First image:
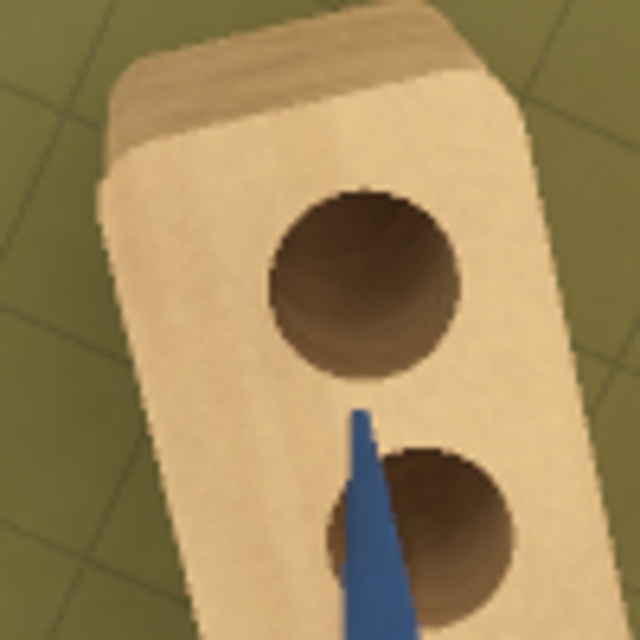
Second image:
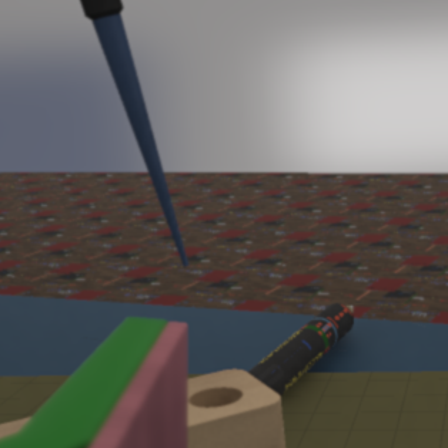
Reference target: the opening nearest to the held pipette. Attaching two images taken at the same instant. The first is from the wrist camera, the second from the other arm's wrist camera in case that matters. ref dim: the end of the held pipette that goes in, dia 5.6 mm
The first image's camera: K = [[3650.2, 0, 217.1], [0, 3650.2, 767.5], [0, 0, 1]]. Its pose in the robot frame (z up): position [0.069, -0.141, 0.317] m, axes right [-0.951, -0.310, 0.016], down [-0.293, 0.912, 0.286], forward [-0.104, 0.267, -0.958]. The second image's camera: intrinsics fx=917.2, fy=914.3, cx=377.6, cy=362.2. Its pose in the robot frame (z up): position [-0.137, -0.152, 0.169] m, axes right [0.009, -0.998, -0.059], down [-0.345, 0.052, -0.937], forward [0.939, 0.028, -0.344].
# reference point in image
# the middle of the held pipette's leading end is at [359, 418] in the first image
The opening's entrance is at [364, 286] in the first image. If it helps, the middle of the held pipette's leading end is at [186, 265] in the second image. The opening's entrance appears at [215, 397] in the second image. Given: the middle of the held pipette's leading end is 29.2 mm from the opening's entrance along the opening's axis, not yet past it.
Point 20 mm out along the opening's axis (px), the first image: [384, 343]
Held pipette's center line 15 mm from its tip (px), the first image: [370, 526]
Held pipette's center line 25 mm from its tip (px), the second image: [147, 146]
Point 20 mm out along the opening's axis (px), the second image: [204, 308]
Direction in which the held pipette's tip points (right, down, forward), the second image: [0.23, 0.90, 0.37]
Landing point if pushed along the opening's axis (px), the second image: [203, 396]
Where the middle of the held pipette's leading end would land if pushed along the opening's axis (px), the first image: [334, 325]
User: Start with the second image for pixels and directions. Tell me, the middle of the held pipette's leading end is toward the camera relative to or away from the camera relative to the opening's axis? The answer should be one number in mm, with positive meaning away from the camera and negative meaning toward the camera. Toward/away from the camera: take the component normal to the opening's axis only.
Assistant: 1.6
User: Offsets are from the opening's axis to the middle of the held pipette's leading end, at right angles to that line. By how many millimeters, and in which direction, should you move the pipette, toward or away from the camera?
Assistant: 1.6 mm toward the camera
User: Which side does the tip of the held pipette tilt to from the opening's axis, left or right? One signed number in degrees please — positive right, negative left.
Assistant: 10
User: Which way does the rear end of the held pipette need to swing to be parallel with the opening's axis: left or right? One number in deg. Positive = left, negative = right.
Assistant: -10
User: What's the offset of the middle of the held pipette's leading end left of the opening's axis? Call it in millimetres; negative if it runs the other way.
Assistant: 2.5
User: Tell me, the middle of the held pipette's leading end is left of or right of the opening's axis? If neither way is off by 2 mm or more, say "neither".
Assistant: Left
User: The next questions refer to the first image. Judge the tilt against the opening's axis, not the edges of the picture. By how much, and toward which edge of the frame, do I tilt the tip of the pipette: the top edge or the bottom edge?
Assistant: 10° toward the bottom edge
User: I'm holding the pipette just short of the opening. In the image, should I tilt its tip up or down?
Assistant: Down
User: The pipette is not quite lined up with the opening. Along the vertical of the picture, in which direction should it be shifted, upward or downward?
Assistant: Upward
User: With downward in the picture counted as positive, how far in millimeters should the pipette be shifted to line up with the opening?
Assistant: -2.4 mm
